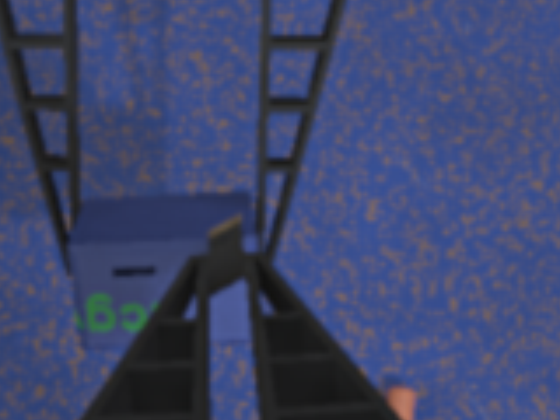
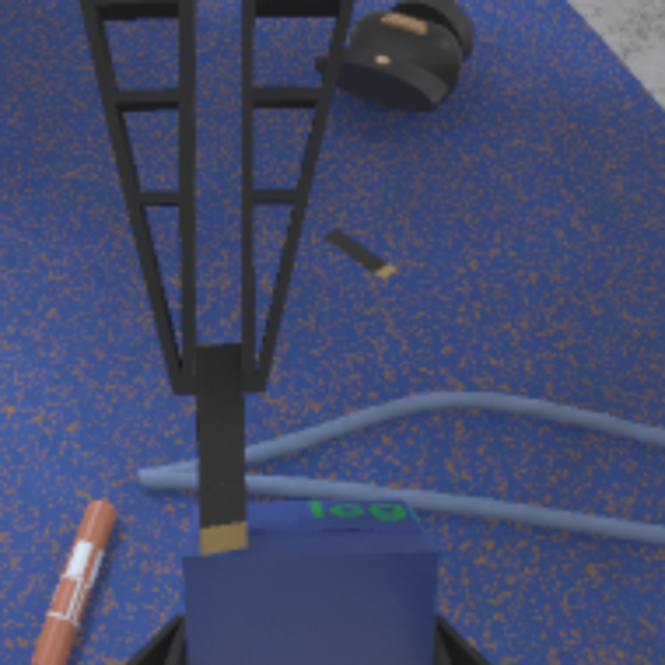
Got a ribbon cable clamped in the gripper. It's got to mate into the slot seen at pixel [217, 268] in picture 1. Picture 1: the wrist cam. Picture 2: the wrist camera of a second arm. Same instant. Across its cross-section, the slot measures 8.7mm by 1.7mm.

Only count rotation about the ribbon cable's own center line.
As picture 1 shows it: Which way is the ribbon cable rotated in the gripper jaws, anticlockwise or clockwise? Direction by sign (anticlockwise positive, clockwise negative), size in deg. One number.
28

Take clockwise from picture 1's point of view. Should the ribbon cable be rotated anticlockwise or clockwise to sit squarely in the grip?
clockwise

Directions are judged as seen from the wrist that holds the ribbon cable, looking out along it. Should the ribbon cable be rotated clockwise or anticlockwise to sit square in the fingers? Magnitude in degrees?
28° clockwise
